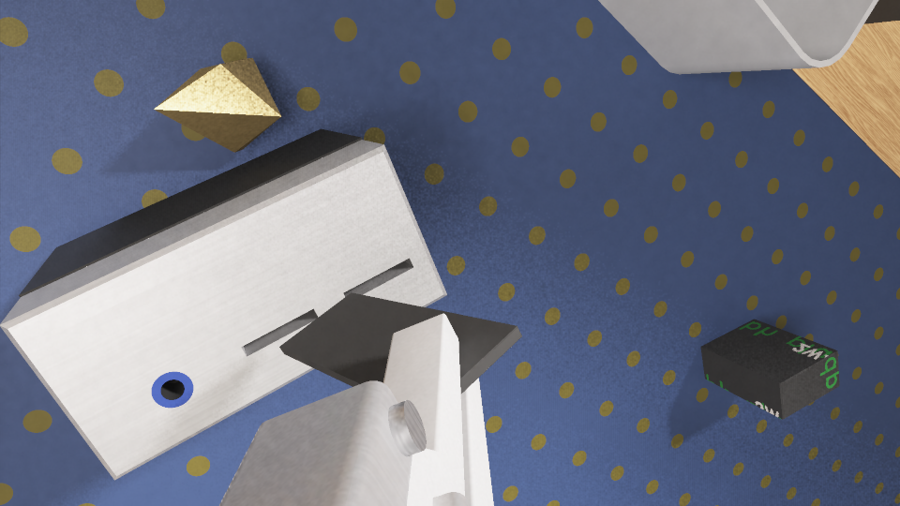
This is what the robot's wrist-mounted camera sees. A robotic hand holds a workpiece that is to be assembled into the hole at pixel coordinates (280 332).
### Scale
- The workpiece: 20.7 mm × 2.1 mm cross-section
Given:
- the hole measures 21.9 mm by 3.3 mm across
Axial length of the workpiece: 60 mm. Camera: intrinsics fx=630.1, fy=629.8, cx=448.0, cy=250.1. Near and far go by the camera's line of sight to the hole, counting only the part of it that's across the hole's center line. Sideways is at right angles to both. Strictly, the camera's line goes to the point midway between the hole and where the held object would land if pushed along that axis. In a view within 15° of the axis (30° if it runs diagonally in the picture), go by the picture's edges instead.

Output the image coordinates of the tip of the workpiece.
[318, 322]

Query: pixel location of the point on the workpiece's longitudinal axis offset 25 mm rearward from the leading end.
[369, 338]

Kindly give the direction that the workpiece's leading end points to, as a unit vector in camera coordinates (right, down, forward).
[-0.57, -0.03, 0.82]

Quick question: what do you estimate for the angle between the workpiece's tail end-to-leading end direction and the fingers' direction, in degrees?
39.8

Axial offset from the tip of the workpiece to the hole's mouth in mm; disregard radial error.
33.1 mm

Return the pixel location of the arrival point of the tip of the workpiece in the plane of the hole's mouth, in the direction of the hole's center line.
[293, 284]

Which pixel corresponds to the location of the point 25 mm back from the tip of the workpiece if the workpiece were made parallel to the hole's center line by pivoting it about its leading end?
[345, 363]

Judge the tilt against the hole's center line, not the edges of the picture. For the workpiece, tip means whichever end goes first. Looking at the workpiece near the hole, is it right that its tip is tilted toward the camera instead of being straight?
No

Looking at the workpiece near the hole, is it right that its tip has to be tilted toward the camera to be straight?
Yes

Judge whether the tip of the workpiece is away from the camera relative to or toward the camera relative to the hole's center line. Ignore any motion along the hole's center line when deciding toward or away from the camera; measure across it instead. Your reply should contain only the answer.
Toward

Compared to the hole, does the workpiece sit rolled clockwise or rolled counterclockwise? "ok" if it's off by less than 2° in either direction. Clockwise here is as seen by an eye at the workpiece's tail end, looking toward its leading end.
Counterclockwise

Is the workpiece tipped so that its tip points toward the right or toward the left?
Its tip points toward the left.

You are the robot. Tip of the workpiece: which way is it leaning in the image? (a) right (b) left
b
